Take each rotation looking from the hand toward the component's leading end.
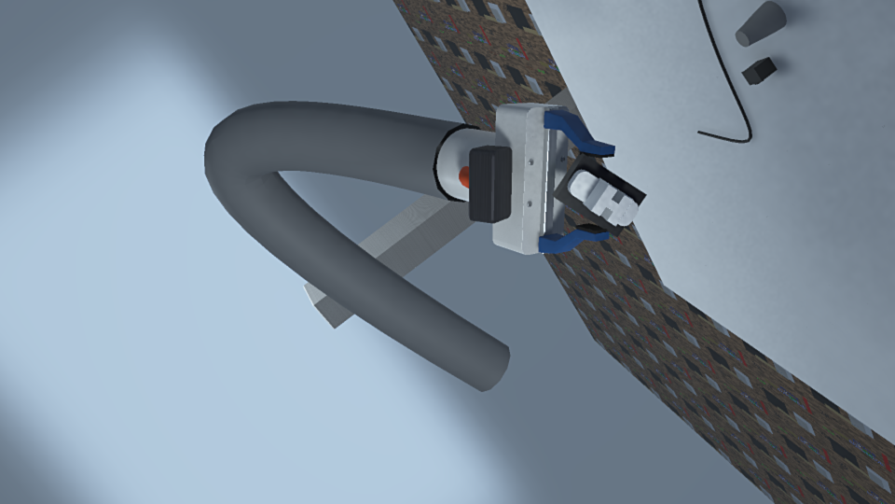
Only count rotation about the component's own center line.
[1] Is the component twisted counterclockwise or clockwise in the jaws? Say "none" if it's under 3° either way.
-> Counterclockwise
